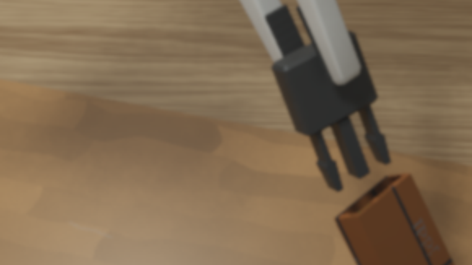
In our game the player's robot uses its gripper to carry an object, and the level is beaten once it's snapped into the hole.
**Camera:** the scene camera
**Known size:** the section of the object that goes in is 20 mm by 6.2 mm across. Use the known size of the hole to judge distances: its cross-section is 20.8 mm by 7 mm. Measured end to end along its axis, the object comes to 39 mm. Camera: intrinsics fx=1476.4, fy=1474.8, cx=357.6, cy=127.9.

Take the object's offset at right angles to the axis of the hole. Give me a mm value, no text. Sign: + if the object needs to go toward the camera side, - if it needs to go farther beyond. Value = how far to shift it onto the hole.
-4
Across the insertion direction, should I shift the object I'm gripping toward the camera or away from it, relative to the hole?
I should shift it away from the camera.
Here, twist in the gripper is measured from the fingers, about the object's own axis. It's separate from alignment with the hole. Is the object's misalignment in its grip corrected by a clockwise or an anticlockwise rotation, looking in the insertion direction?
Anticlockwise
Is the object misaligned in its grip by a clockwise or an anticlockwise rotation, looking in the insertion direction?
Clockwise
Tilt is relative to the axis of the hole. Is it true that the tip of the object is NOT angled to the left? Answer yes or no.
no
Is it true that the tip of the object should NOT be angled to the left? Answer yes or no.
yes
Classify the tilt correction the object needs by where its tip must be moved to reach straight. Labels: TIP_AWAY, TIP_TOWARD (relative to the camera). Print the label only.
TIP_TOWARD
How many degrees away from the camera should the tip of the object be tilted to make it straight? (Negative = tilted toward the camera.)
-7°
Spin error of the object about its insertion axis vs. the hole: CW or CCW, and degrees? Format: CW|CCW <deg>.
CW 20
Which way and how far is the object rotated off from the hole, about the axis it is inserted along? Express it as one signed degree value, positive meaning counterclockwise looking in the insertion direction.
-20°
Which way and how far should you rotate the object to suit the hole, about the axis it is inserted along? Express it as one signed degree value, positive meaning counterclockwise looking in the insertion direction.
+20°
